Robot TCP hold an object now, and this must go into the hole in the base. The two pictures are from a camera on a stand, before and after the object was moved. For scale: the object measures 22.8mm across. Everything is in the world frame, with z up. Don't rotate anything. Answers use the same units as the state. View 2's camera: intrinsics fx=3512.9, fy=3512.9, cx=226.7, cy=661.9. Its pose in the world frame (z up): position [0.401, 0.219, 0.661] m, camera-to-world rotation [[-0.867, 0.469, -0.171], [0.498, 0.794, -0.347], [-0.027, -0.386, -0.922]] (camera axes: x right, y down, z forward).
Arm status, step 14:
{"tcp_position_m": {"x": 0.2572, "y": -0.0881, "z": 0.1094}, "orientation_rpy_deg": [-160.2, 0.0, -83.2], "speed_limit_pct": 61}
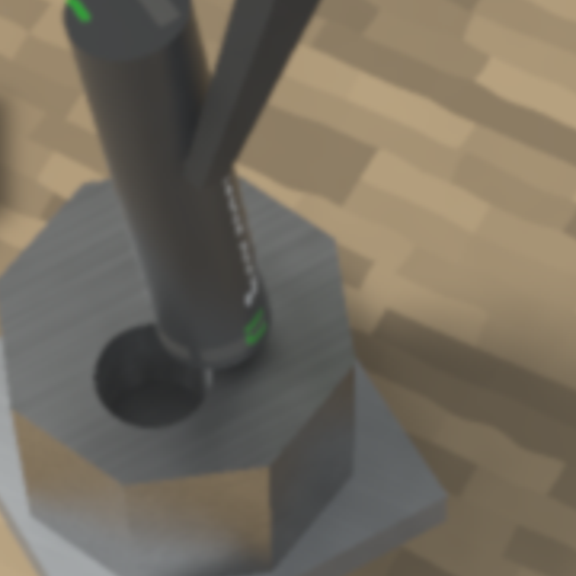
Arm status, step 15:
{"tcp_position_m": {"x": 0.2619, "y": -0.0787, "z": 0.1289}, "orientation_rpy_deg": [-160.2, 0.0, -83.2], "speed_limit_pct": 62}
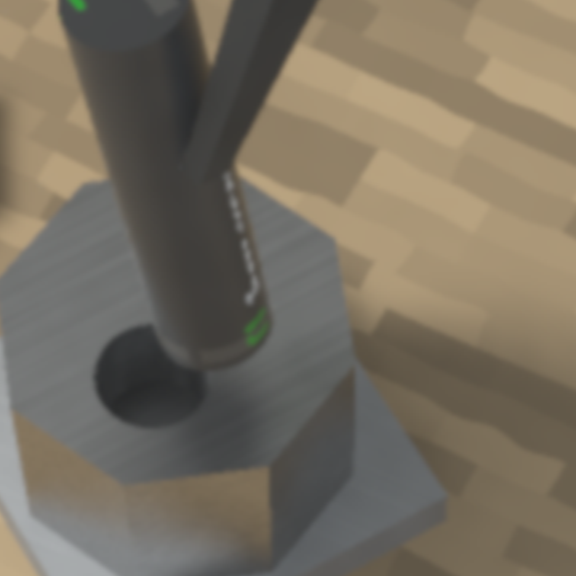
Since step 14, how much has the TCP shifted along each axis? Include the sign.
{"x": 0.0047, "y": 0.0094, "z": 0.0195}
